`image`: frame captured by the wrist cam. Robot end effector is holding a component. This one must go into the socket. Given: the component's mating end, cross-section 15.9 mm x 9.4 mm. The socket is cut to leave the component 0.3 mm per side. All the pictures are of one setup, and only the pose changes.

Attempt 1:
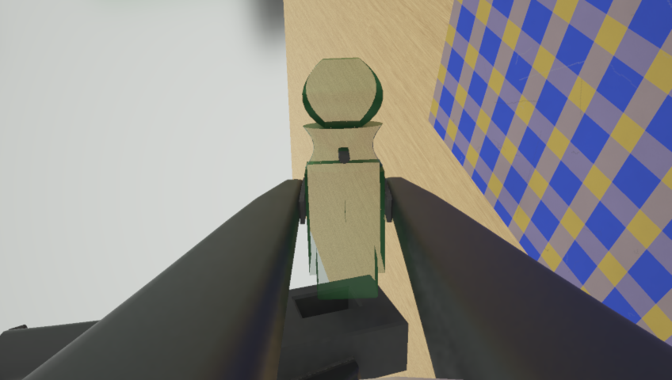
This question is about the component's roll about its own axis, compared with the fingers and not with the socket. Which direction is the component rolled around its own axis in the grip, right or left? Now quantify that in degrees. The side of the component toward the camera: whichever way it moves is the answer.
0°
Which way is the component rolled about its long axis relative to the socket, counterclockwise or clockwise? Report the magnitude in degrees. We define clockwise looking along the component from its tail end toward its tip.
clockwise, 17°
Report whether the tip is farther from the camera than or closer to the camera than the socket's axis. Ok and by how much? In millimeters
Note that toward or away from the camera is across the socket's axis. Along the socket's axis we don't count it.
closer, 3.3 mm
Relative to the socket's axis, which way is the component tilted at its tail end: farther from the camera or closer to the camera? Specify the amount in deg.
farther, 2°

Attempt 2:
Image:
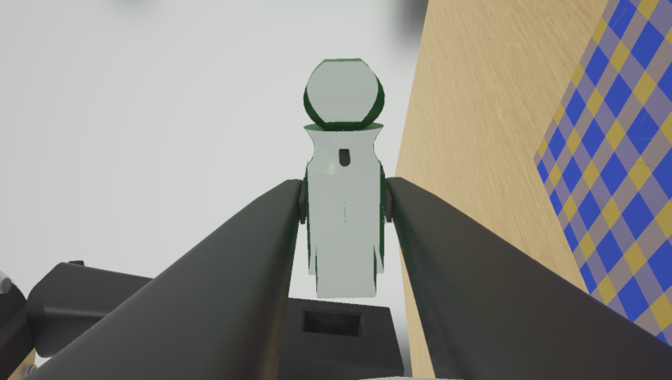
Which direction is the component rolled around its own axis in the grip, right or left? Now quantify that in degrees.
0°
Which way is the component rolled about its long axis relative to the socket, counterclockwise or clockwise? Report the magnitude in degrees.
clockwise, 1°
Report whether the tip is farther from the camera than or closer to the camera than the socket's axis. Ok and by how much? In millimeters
farther, 1.5 mm

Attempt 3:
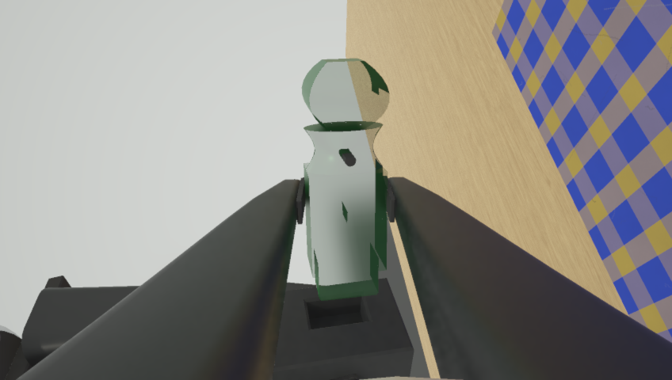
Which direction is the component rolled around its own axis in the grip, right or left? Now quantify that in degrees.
right, 9°
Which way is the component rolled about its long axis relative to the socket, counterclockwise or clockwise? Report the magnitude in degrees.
clockwise, 1°
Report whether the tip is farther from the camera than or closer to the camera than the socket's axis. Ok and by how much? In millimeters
farther, 0.4 mm
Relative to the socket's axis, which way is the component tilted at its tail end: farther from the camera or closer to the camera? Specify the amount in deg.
farther, 15°

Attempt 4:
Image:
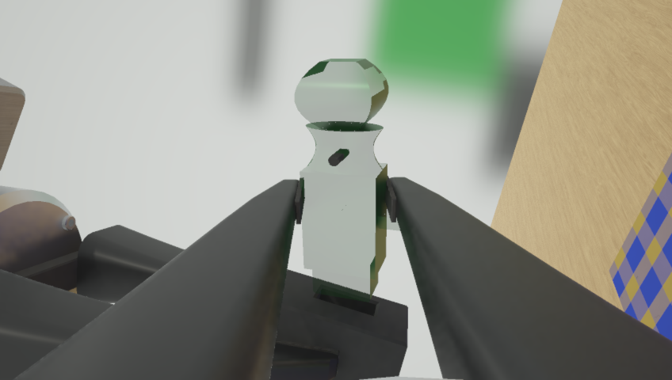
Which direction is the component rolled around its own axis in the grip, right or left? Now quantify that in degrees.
left, 19°
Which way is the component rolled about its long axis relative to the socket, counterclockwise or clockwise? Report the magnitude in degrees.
clockwise, 8°
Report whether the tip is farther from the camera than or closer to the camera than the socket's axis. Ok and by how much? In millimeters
closer, 1.6 mm
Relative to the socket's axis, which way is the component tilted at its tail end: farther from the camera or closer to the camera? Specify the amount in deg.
closer, 13°

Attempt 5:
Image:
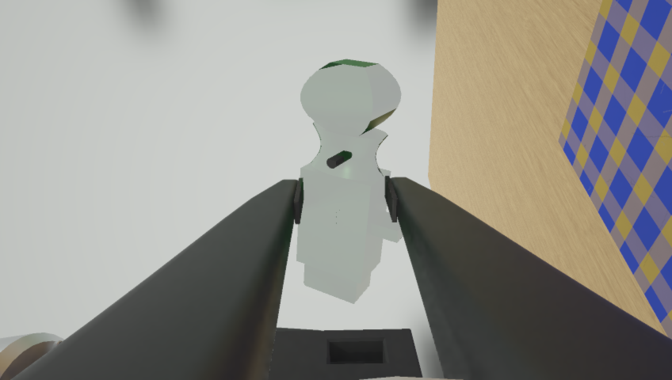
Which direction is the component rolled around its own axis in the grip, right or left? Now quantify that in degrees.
left, 29°
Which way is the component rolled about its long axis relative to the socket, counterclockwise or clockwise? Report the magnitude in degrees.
clockwise, 28°
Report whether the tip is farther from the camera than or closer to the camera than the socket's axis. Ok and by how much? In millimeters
closer, 0.4 mm
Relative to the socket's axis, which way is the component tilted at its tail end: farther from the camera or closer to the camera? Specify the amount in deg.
closer, 3°

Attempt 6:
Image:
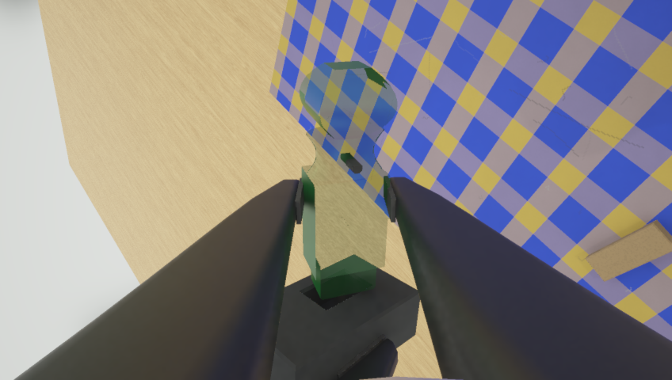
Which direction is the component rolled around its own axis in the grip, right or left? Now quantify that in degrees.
right, 18°
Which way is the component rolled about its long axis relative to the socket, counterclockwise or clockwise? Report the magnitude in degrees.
clockwise, 24°
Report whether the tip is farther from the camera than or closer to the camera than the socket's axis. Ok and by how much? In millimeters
farther, 0.4 mm
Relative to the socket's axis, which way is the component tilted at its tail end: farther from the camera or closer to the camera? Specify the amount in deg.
closer, 3°

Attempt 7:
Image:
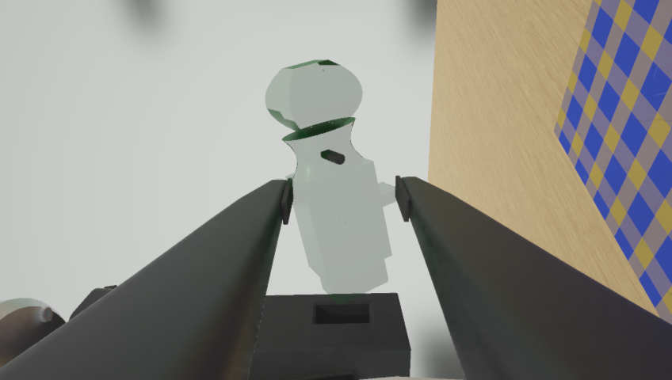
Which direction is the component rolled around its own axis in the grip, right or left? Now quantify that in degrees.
right, 26°
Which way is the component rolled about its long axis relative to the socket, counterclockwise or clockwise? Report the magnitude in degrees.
counterclockwise, 26°
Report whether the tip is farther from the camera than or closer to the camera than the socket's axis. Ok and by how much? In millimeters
closer, 5.3 mm
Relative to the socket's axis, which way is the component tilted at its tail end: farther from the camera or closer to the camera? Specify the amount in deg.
closer, 1°

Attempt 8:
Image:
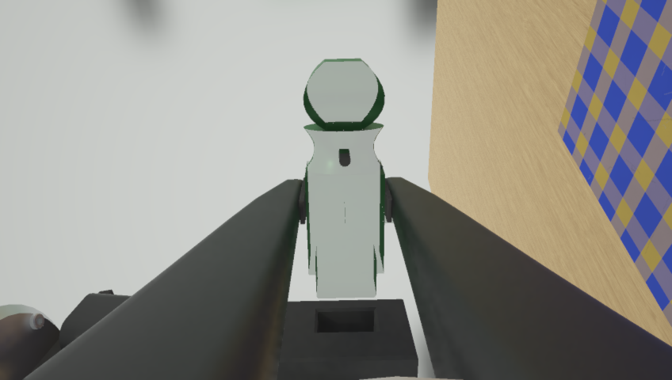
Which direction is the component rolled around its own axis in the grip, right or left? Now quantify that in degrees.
0°
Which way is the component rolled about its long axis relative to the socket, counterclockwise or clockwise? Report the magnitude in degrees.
0°
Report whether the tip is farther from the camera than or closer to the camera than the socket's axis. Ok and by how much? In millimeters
0.0 mm
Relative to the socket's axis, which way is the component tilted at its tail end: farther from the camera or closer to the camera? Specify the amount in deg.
0°
